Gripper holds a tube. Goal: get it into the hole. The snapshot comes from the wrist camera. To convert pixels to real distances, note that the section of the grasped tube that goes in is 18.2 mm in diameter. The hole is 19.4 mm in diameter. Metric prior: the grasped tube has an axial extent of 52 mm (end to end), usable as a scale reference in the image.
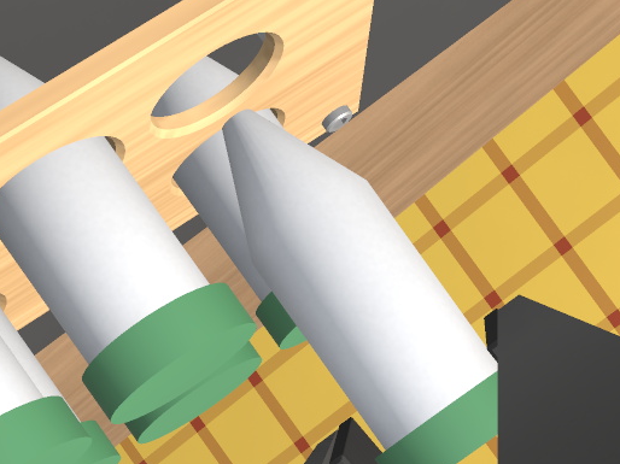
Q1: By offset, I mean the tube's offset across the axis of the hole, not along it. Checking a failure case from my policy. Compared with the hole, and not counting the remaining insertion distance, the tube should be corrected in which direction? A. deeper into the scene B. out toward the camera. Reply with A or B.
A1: A
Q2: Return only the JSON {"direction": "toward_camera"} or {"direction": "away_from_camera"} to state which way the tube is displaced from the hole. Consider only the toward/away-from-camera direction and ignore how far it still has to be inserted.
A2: {"direction": "toward_camera"}
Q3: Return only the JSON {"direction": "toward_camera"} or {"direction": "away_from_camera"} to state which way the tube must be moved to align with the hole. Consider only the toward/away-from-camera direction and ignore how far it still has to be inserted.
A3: {"direction": "away_from_camera"}
